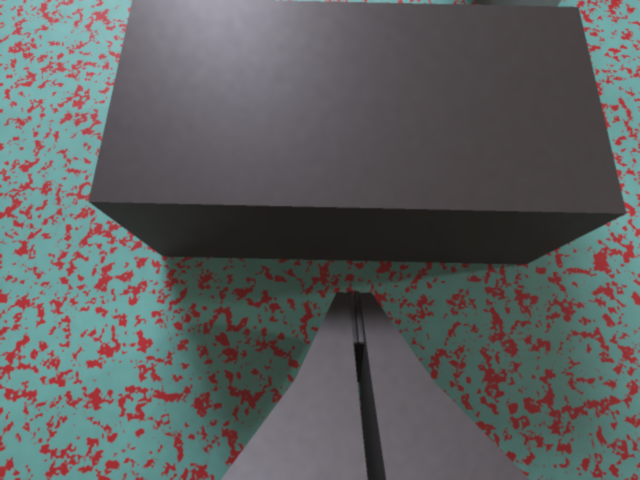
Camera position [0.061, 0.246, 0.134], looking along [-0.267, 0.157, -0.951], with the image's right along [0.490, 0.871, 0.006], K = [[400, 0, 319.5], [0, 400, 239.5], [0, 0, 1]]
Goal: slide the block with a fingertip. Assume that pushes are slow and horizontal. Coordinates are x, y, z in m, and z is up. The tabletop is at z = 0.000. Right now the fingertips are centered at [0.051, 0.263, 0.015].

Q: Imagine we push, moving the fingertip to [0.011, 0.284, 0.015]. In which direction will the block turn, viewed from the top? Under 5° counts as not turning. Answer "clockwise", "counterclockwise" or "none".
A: none

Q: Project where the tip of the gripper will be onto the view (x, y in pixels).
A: [344, 172]

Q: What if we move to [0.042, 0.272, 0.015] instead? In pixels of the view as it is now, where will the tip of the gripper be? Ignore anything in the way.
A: [359, 269]
